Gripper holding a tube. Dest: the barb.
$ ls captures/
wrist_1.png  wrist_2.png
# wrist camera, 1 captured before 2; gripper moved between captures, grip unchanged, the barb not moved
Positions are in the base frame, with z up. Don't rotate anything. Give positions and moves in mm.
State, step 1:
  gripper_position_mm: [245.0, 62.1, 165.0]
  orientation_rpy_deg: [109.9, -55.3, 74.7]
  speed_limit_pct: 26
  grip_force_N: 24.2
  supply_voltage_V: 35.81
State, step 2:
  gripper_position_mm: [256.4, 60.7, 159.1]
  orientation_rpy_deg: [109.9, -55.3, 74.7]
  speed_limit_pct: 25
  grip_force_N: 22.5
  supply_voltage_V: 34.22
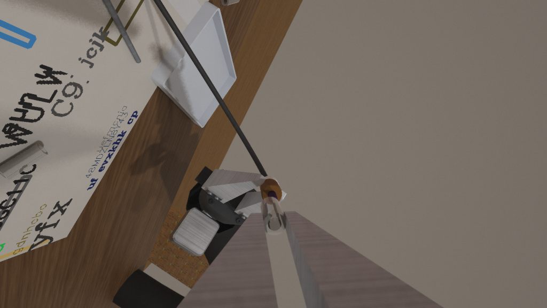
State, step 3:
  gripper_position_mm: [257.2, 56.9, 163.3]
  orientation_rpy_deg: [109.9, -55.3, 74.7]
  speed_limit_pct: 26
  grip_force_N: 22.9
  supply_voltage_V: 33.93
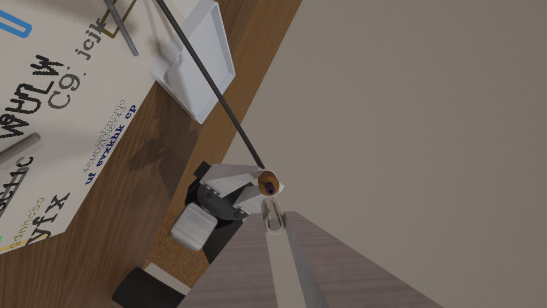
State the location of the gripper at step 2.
[256.4, 60.7, 159.1]
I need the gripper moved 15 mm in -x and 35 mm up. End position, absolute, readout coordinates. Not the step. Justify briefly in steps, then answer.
Now at [257.2, 56.9, 163.3]
Move by [-15.0, 0.0, 35.0]
x: 257.2 - 15.0 = 242.2
y: 56.9 + 0.0 = 56.9
z: 163.3 + 35.0 = 198.3
Final answer: [242.2, 56.9, 198.3]
